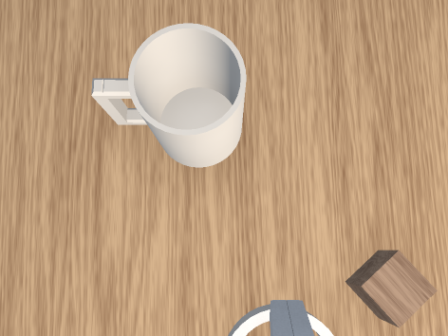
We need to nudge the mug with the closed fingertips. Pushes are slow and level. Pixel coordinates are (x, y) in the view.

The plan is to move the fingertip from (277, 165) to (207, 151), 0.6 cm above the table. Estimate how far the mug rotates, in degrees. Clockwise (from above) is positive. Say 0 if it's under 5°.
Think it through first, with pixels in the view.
In the view, it goes mostly left.
The center of mass is at (186, 108). Projected to the push's height, it's at (191, 123).
The push's line passes below the center of mass.
Pushing left, below the center of mass, turns it clockwise.
Answer: 16
